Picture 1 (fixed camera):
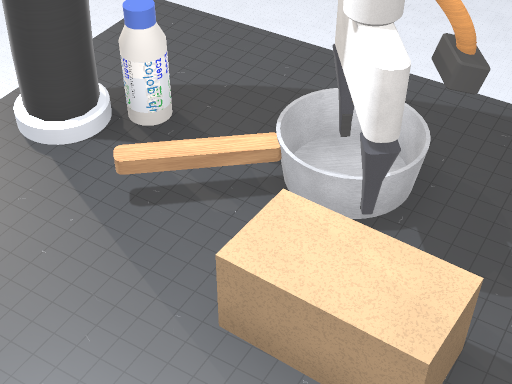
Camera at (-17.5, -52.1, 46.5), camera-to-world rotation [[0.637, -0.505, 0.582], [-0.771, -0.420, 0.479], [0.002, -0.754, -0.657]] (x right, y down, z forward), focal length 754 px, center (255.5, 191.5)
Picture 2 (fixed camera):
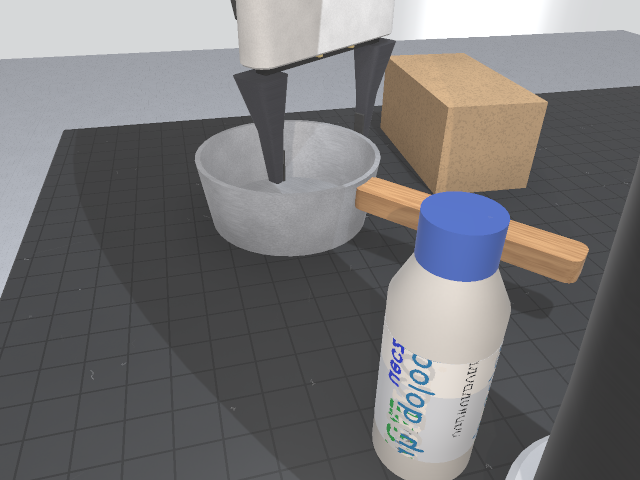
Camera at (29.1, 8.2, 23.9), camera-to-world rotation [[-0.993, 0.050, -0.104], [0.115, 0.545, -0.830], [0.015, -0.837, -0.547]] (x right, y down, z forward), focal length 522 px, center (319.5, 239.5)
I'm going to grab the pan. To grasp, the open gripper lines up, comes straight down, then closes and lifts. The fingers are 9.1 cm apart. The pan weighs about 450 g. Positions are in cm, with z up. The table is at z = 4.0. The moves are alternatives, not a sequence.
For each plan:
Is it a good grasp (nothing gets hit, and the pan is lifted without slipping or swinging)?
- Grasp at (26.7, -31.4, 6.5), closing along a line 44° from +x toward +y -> No.
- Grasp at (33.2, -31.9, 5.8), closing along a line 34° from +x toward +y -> No.
